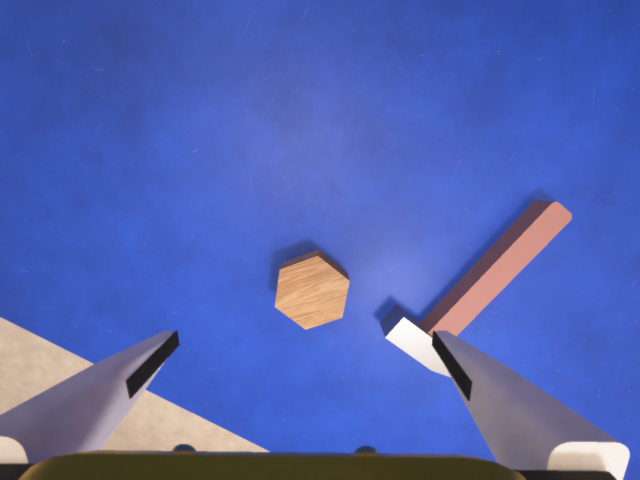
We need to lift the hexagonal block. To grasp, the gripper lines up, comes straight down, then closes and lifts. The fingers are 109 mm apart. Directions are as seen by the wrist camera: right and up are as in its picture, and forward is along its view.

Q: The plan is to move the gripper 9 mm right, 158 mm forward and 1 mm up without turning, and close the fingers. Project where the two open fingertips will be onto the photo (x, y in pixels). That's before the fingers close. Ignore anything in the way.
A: [269, 280] and [374, 279]

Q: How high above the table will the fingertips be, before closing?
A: 6 mm

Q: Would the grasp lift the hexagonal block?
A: Yes

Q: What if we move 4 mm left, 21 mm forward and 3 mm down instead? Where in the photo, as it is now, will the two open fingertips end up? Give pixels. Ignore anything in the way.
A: [193, 328] and [405, 328]
